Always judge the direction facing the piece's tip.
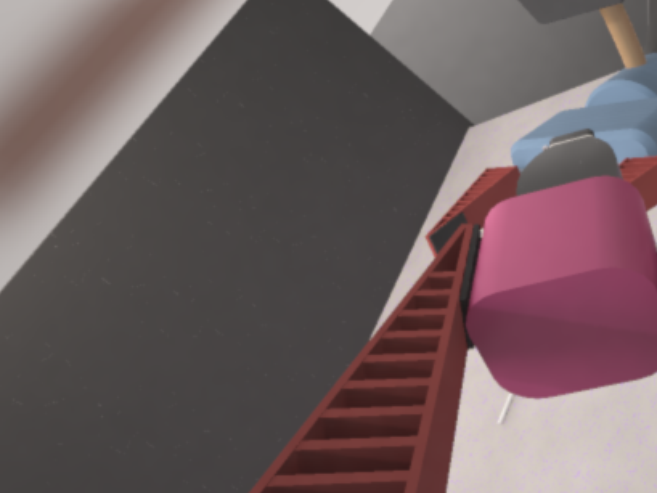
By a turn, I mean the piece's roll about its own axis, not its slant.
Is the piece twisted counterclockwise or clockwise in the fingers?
clockwise
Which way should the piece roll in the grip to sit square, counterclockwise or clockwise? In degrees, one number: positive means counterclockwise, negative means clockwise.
15.6
